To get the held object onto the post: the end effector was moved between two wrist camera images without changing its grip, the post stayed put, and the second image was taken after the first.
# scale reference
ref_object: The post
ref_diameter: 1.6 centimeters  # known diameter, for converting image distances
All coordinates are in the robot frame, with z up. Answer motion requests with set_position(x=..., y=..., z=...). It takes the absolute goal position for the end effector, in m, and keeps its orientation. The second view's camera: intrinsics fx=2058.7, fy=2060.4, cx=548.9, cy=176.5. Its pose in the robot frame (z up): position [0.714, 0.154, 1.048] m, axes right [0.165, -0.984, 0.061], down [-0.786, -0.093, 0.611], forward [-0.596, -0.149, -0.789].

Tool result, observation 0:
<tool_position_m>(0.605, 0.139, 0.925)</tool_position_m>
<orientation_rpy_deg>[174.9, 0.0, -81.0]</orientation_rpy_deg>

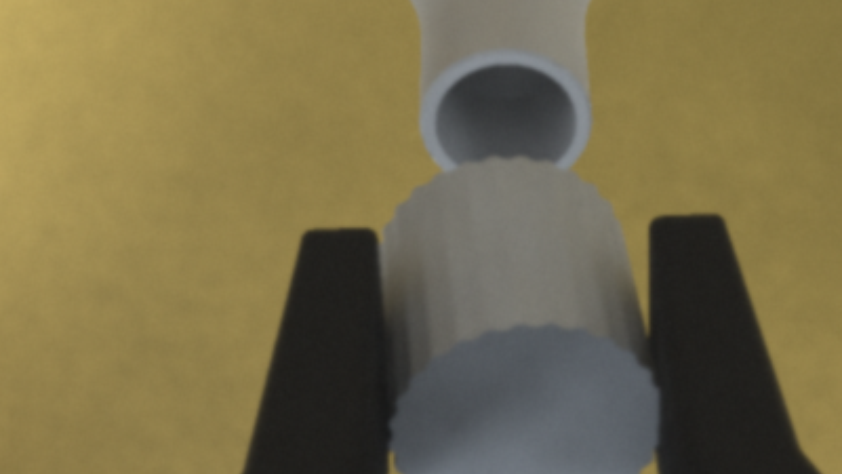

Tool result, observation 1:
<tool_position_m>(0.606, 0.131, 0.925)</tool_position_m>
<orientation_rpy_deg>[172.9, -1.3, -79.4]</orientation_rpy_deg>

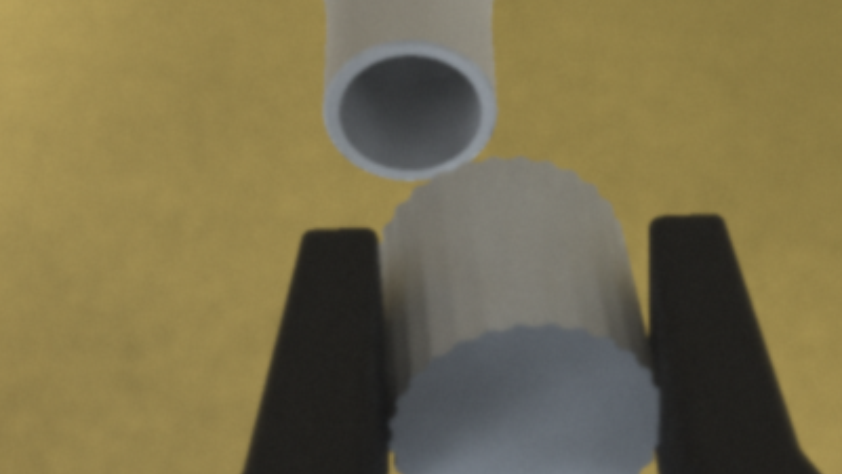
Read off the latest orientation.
[172.9, -1.3, -79.4]
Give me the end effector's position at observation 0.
(0.605, 0.139, 0.925)
